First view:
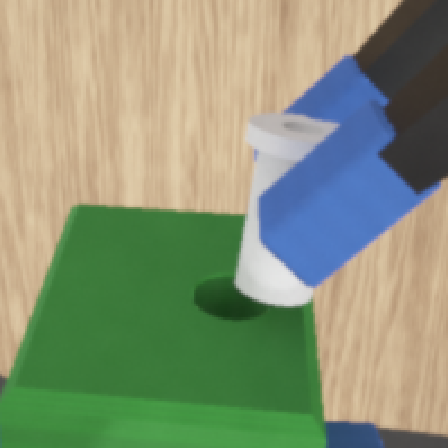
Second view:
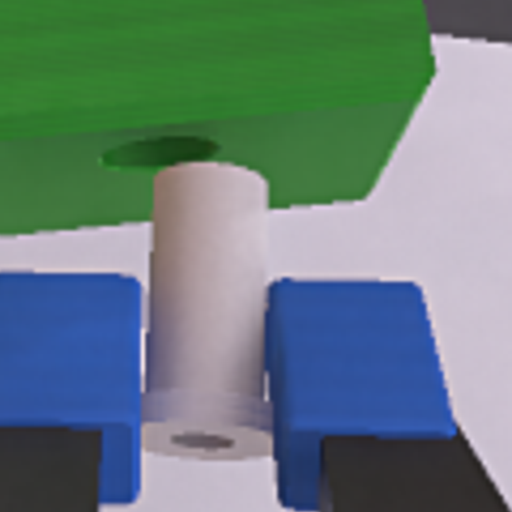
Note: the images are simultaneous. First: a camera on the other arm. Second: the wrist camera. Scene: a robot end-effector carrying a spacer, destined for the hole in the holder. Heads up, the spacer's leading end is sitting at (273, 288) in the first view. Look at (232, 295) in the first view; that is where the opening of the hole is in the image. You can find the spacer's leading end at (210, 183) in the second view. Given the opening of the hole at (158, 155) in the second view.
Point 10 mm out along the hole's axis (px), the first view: (237, 219)
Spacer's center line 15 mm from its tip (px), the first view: (298, 155)
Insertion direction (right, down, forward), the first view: [0.01, 0.89, 0.47]
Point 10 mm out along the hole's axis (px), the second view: (174, 289)
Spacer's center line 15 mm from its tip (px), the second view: (203, 395)
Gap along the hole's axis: 3.6 mm
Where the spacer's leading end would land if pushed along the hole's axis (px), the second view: (204, 134)
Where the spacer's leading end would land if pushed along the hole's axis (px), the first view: (270, 315)
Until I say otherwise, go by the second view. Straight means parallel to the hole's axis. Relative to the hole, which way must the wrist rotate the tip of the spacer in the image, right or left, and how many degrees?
Left, 9 degrees
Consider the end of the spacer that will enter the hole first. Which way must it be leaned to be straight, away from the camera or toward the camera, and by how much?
Toward the camera, 6°
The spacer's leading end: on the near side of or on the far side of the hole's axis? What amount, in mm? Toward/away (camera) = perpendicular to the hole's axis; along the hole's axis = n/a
Near side, 4.0 mm
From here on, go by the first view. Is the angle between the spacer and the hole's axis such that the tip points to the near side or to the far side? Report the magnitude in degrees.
Near side, 10°
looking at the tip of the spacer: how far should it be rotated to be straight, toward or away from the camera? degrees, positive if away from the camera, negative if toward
+10°
